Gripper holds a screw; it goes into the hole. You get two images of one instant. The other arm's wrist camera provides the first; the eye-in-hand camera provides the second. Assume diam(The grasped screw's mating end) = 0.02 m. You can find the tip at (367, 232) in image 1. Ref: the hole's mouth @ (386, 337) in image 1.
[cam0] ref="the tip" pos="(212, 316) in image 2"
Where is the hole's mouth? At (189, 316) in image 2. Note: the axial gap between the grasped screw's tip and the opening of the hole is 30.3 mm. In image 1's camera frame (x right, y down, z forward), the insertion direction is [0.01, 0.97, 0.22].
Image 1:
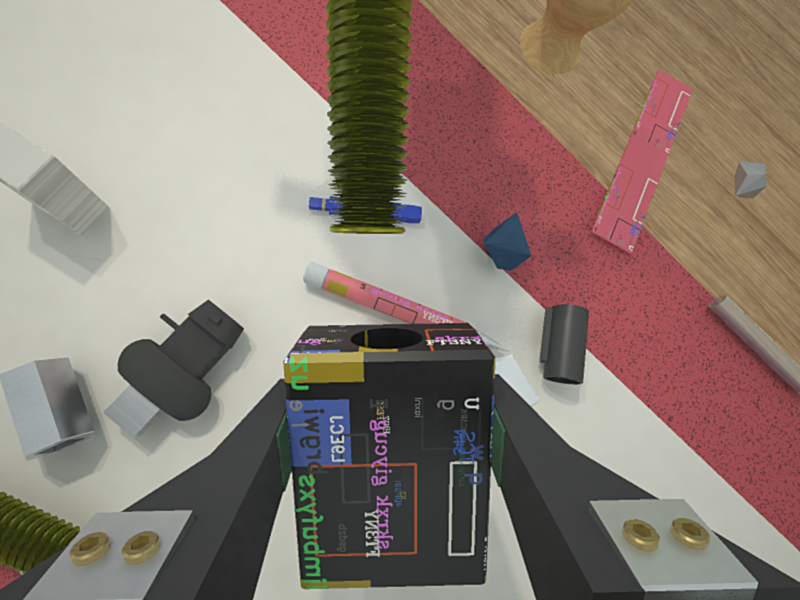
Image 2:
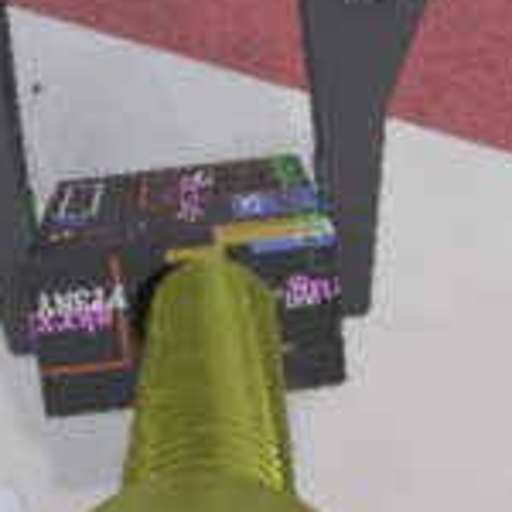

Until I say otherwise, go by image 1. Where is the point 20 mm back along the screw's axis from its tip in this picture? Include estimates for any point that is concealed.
(368, 149)

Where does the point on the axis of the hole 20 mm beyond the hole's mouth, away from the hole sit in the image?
(385, 268)

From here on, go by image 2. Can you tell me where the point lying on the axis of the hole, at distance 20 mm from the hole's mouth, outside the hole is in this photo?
(190, 350)

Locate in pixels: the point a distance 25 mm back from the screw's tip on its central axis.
(211, 371)

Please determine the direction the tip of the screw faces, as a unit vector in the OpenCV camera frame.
[0.03, -0.27, 0.96]

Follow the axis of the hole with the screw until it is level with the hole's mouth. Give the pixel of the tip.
(208, 268)

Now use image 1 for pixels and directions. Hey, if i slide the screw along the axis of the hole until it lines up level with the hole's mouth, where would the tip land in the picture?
(370, 347)

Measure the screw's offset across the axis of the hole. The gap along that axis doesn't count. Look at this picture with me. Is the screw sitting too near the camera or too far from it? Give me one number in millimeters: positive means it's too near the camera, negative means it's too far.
+8.2 mm

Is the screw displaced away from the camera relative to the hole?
No

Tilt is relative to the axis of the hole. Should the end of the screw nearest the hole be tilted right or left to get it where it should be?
right

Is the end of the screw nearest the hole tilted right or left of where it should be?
left

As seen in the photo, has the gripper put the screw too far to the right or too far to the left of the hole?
It has put it too far to the left.

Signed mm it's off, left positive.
4.5 mm
